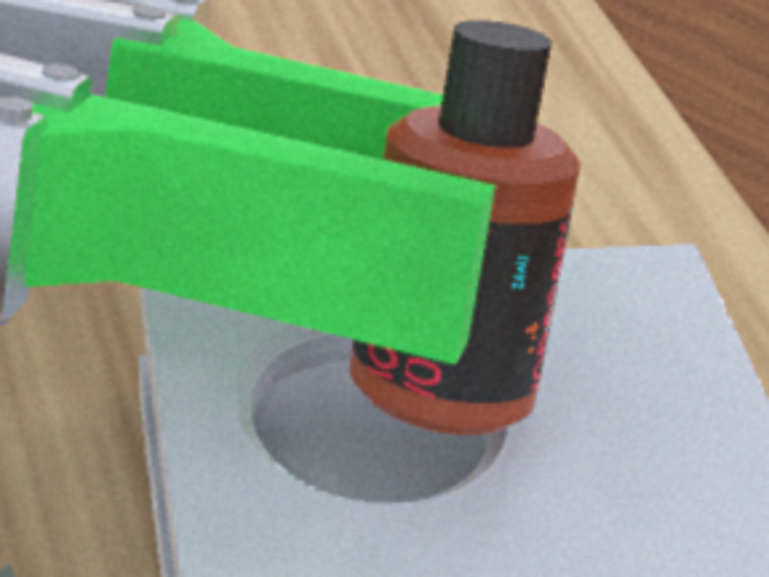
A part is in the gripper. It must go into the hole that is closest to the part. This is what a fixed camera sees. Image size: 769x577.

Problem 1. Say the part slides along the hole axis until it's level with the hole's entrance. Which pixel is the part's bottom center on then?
(436, 418)

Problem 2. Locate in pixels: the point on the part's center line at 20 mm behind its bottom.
(465, 247)

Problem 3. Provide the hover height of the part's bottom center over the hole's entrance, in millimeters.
3

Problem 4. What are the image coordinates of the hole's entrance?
(370, 403)

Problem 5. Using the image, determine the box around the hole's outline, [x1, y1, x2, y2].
[251, 323, 491, 491]

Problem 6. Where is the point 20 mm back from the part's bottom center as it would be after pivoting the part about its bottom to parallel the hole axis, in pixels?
(453, 274)

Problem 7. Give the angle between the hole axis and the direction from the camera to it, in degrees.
46

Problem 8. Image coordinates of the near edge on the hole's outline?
(359, 489)

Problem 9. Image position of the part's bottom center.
(438, 399)

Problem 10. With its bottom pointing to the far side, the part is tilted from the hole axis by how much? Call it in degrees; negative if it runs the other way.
-19

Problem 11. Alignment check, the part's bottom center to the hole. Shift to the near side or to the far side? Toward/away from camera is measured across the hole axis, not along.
far side

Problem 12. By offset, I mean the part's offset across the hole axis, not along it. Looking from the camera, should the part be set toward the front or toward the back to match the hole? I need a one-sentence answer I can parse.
It should be set toward the back.
